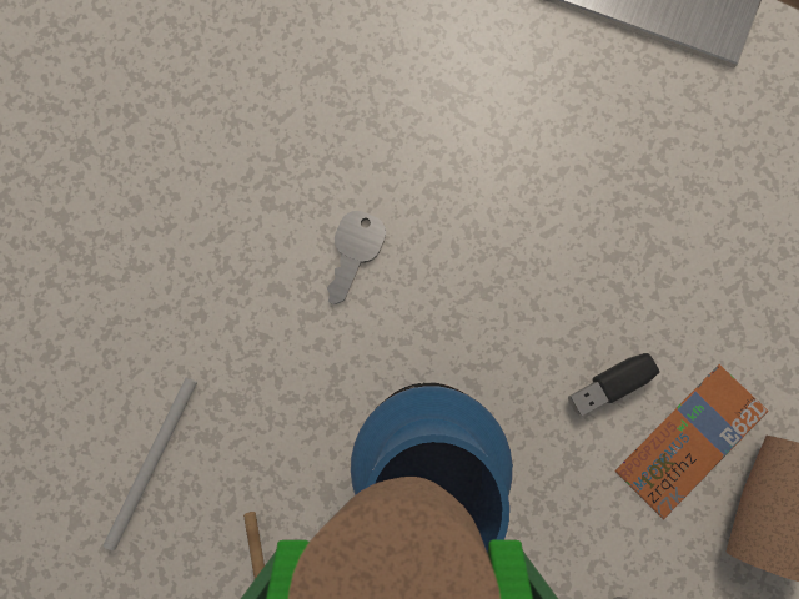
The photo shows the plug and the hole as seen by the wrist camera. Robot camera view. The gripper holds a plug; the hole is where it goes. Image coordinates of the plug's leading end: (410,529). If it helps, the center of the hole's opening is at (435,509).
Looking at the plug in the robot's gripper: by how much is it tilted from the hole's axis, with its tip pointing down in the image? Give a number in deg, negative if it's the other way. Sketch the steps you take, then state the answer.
Tip at (410,529)
30 mm back along its center line: (400,576)
If it were straight, that would be at (408,576)
The difference has a component of 0.4 px up in the image
At about 6.73 px/mm, that's 0.4 / 6.73 = 0.1 mm
Its tail end leans asin(0.1 / 30) = 0° that way
Answer: 0

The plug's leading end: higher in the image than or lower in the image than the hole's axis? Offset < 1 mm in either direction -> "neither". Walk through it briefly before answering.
Tip at (410,529), hole at (435,509)
Gap along the axis ≈ 5.2 mm
Pushed straight in, it lands at (411,523)
Its miss has a component of 13.9 px down in the image
Scale that way ≈ 4.94 px/mm
Offset = 13.9 / 4.94 = 2.8 mm
Answer: lower

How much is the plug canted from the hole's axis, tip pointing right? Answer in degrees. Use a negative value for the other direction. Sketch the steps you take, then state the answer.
Tip at (410,529)
30 mm back along its center line: (400,576)
If it were straight, that would be at (408,576)
The difference has a component of 7.3 px left
At about 6.47 px/mm, that's 7.3 / 6.47 = 1.1 mm
Its tail end leans asin(1.1 / 30) = 2° that way, so its tip points right
Answer: 2

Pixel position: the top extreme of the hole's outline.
(435,442)

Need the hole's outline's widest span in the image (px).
136

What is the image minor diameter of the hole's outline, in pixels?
131

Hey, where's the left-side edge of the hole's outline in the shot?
(369,508)

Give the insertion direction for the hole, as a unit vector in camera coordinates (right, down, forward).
[0.03, 0.11, 0.99]

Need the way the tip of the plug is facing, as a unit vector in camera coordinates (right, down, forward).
[0.07, 0.11, 0.99]
